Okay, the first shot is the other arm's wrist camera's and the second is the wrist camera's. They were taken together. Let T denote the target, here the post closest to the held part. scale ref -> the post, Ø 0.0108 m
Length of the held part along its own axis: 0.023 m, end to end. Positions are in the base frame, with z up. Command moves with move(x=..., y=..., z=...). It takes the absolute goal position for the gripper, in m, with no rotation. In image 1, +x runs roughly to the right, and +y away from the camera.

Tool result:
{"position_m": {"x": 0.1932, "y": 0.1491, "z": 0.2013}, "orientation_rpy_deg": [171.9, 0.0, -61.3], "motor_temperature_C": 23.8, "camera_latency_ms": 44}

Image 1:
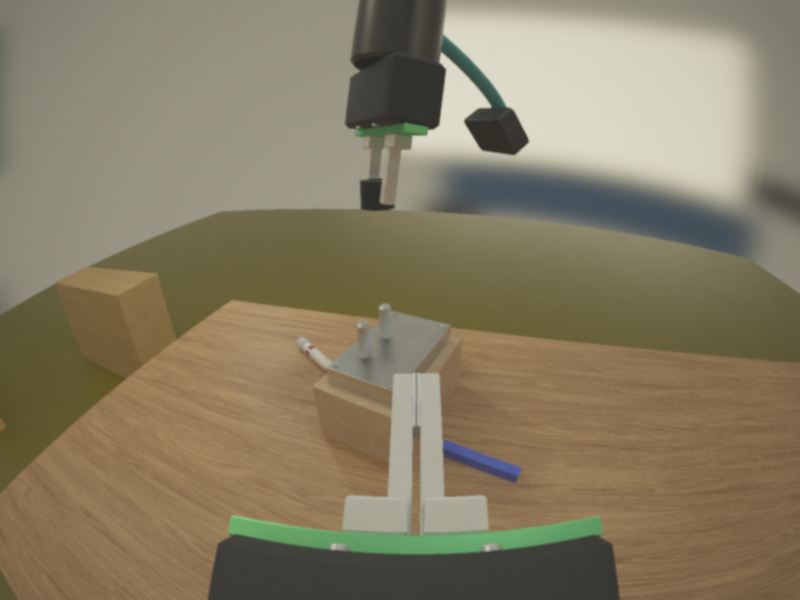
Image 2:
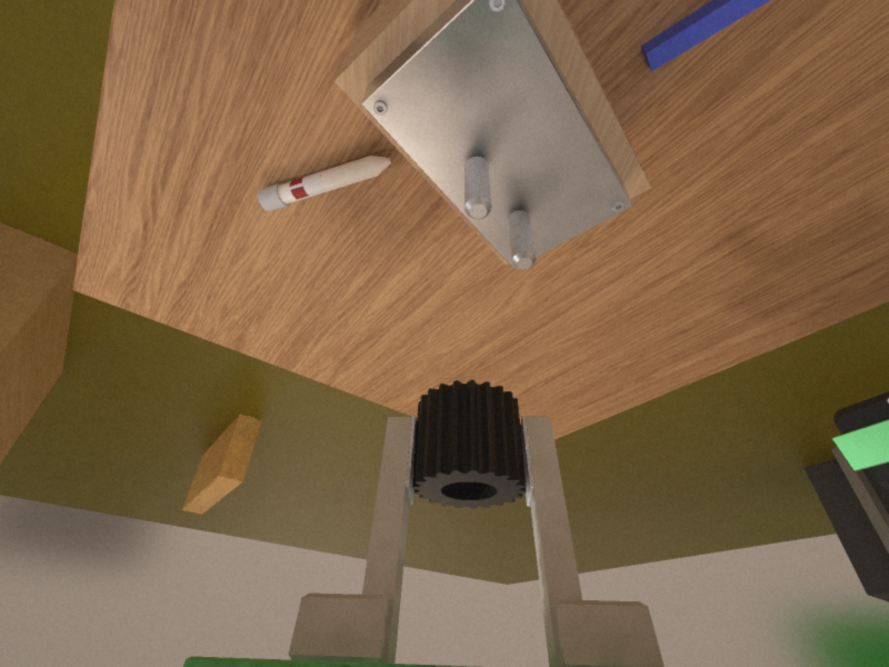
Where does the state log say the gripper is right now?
{"x": 0.1932, "y": 0.1491, "z": 0.2013}
